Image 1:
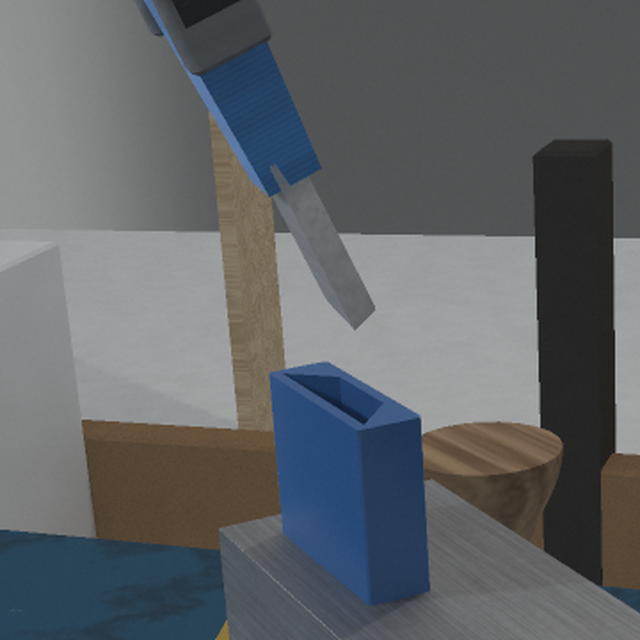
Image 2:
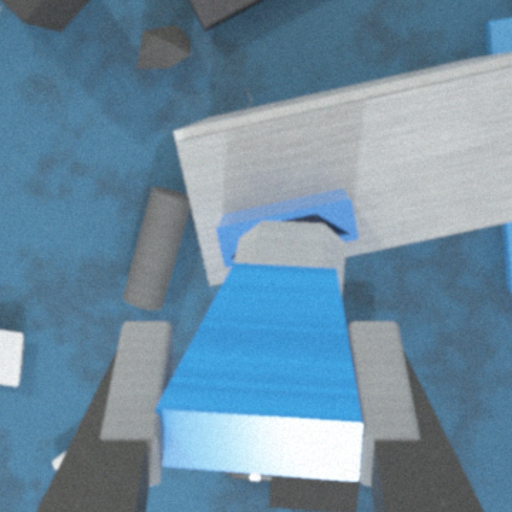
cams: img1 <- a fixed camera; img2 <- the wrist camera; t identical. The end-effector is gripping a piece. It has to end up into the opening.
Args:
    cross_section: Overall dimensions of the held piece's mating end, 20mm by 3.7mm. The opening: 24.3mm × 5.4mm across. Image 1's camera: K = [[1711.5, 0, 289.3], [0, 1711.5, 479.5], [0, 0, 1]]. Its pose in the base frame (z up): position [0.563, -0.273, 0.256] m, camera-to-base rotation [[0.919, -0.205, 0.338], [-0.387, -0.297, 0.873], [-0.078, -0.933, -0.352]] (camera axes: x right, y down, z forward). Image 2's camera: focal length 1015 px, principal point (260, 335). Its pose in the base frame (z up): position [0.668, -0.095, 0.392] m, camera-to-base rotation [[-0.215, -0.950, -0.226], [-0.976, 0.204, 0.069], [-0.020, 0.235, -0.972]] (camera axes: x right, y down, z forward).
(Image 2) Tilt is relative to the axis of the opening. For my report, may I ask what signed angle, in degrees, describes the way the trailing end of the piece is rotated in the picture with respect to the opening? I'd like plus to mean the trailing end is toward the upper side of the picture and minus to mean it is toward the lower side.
-22°
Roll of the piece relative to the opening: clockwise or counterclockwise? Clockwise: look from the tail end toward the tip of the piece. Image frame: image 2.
clockwise
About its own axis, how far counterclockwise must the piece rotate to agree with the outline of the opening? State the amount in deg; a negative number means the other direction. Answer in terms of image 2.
14
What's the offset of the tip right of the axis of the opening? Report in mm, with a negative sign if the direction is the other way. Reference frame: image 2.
1.0
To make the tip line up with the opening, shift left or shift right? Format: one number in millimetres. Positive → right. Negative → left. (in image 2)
-1.0
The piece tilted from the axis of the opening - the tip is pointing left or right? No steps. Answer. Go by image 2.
right
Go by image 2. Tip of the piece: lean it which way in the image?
Left
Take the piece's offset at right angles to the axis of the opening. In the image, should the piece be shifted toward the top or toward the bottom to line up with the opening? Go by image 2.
Toward the bottom
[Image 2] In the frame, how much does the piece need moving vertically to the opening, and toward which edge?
2.1 mm, toward the bottom edge
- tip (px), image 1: (354, 308)
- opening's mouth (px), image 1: (341, 393)
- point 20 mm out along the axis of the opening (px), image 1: (329, 231)
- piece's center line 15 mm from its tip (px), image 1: (296, 196)
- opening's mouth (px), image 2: (287, 233)
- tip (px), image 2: (293, 230)
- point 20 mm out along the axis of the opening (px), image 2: (287, 249)
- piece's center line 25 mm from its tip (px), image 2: (280, 305)
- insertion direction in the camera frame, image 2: [0.02, -0.24, 0.97]
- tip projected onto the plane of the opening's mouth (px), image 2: (292, 223)
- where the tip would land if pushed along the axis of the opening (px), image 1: (359, 393)
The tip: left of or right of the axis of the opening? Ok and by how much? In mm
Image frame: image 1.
2.3 mm right
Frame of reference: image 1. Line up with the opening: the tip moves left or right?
left
